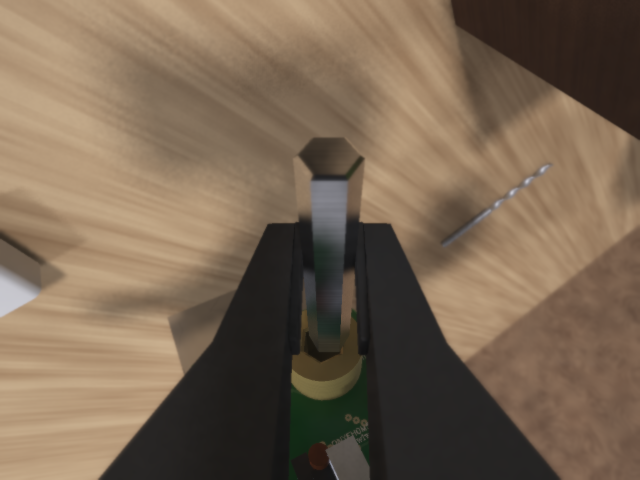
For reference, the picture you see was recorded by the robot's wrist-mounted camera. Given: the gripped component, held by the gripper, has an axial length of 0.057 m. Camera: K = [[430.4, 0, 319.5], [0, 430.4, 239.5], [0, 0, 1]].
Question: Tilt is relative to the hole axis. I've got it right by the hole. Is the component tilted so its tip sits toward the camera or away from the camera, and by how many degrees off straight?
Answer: Tip away from the camera, 3°

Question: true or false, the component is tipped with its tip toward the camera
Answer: false

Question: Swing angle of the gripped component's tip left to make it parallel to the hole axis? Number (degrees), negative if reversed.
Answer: -1

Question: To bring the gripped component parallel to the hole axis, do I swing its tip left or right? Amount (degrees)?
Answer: Right, 1 degree

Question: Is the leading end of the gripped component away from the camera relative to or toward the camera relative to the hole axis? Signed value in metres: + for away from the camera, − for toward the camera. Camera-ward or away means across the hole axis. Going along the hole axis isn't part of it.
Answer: -0.0006

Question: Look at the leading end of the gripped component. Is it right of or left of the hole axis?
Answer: Right

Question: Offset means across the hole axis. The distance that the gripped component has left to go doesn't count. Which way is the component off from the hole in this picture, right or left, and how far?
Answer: Right, 1.6 mm

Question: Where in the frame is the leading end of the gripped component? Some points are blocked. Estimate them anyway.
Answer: (329, 336)

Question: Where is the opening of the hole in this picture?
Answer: (322, 341)

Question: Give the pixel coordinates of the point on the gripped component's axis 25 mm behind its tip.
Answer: (329, 282)

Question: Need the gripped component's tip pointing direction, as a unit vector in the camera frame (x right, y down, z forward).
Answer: [0.02, 0.60, 0.80]

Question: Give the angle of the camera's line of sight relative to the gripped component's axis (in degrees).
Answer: 24 degrees

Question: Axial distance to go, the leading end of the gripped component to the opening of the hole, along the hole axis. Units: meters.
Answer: 0.0037 m

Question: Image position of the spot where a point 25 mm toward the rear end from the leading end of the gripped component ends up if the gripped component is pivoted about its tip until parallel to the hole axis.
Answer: (326, 276)

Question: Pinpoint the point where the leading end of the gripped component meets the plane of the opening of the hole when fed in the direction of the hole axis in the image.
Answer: (329, 343)
